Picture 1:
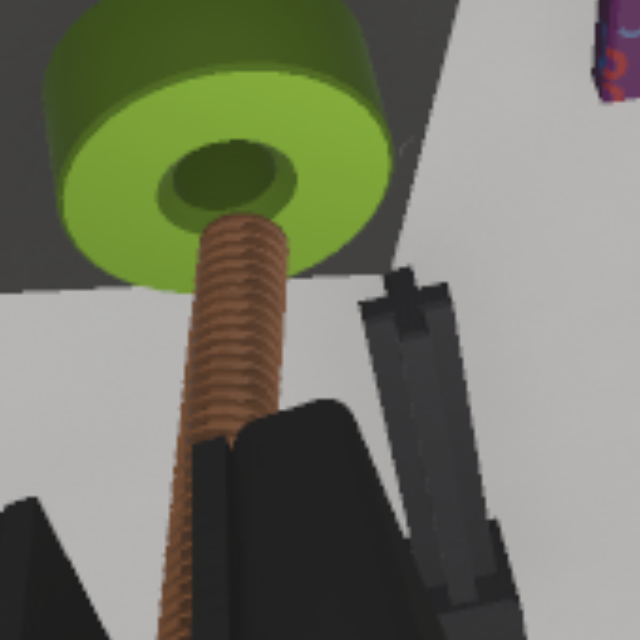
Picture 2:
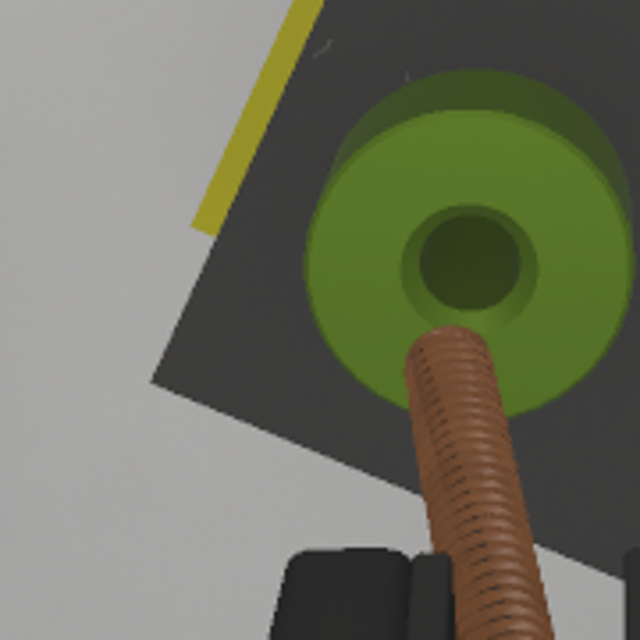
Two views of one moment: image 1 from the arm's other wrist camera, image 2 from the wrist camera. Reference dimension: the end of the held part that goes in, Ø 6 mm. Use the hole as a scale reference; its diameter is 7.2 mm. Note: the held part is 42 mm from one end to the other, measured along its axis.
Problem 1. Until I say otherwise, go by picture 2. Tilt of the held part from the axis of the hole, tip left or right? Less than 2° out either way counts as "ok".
left

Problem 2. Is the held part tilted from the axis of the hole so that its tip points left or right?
left

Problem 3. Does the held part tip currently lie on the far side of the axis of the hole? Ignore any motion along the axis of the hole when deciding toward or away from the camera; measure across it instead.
yes

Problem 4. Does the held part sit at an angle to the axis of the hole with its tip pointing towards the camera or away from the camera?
towards

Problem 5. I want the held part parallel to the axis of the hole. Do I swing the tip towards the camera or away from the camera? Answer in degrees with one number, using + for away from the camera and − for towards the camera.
7.9
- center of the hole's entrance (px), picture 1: [227, 189]
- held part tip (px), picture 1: [244, 242]
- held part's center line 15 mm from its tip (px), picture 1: [229, 416]
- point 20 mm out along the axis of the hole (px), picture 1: [275, 425]
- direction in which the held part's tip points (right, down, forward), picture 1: [0.09, -0.73, 0.68]
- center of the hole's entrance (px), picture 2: [469, 270]
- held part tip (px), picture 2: [447, 361]
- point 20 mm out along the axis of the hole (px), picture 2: [450, 396]
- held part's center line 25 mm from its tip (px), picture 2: [496, 616]
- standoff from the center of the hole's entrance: 7.8 mm
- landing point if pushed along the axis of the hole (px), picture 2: [454, 314]
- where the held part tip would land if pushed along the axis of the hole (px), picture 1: [226, 155]

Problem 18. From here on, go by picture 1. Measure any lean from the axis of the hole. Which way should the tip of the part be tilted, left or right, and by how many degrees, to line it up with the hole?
Left, 11.6 degrees

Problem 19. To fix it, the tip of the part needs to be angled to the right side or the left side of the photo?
It needs to be angled to the left side.
